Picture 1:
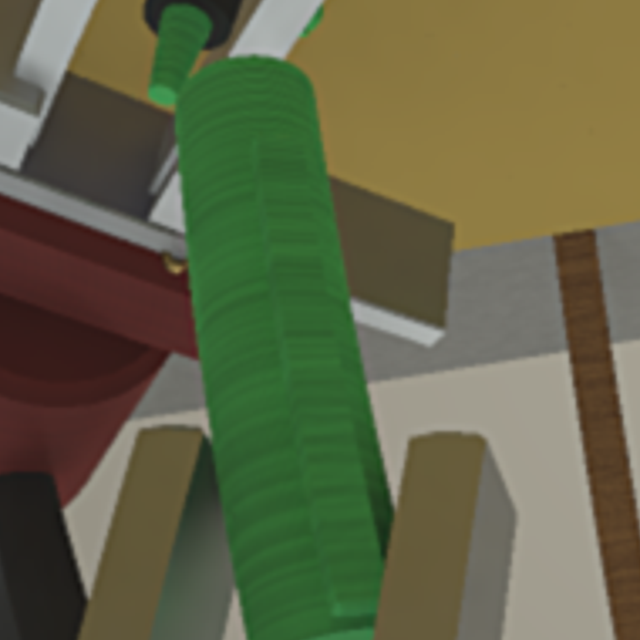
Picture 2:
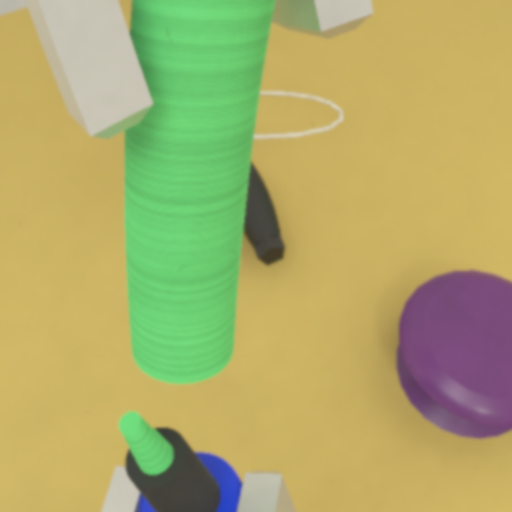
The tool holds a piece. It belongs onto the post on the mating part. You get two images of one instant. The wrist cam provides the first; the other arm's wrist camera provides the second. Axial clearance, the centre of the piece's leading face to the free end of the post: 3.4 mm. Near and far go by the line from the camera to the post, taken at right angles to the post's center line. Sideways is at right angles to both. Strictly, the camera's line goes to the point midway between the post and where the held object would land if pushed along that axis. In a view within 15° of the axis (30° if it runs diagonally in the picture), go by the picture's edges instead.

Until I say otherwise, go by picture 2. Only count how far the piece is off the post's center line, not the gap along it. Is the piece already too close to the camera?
No
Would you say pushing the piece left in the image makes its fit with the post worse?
No
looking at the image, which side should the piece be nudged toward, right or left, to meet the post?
left
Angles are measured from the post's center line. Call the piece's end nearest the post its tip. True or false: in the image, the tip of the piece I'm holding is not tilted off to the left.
False
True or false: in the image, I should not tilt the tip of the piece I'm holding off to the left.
True
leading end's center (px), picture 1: (244, 101)
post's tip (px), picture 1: (162, 96)
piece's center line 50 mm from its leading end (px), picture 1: (322, 577)
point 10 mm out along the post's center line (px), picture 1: (138, 176)
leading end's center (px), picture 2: (182, 347)
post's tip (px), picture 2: (129, 422)
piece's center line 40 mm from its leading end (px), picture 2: (195, 62)
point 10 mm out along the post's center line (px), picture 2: (99, 380)
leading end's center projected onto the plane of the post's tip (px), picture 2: (190, 362)
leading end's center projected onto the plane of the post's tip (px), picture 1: (252, 74)
